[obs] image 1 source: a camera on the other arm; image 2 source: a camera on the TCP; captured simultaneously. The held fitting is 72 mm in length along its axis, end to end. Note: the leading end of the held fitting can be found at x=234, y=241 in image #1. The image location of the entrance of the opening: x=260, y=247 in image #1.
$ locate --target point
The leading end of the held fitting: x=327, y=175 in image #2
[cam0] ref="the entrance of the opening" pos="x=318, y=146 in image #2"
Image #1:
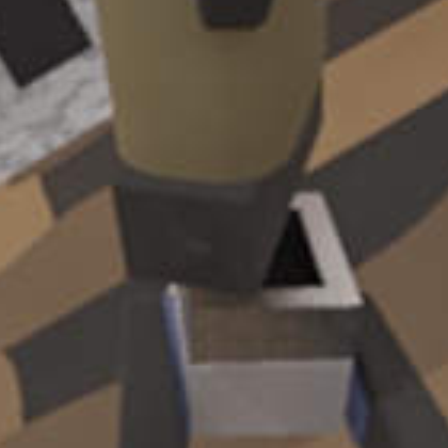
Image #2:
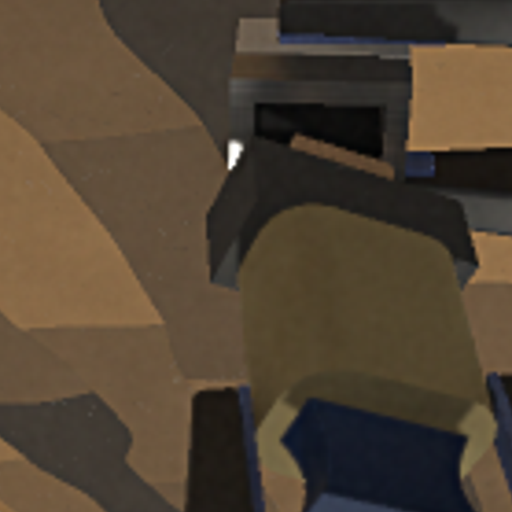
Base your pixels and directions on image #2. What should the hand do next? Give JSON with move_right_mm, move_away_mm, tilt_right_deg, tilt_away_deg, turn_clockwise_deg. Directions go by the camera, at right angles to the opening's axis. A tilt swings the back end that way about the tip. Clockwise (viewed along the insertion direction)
{"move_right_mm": -1.6, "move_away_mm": -4.0, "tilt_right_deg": -7, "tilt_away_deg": -8, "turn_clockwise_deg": -24}

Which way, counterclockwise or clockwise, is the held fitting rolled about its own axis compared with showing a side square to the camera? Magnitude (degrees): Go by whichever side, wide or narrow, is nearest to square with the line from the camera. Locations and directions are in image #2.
Clockwise, 34°

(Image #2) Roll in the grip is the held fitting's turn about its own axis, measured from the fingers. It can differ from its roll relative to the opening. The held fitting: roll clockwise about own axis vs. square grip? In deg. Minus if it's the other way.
23

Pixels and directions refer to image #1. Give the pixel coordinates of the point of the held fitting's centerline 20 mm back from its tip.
x=225, y=127

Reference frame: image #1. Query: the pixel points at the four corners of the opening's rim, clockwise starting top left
x=203, y=211, x=297, y=209, x=322, y=286, x=219, y=289

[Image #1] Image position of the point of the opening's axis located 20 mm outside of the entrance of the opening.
x=271, y=123

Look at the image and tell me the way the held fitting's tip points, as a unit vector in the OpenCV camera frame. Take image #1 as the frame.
[0.13, 0.72, 0.68]

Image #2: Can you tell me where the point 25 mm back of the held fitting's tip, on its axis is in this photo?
x=346, y=279

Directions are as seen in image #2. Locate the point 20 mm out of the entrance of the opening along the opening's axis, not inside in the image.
x=315, y=211

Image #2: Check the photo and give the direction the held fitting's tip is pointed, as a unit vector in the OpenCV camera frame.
[-0.05, -0.72, 0.69]

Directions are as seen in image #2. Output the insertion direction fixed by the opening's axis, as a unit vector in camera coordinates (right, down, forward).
[0.09, -0.62, 0.78]

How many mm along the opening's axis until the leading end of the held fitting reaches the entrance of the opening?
2 mm

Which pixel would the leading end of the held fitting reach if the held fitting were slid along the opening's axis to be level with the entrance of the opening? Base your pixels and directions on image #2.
x=327, y=168

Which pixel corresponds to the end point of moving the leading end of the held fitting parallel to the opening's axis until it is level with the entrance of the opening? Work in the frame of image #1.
x=234, y=254
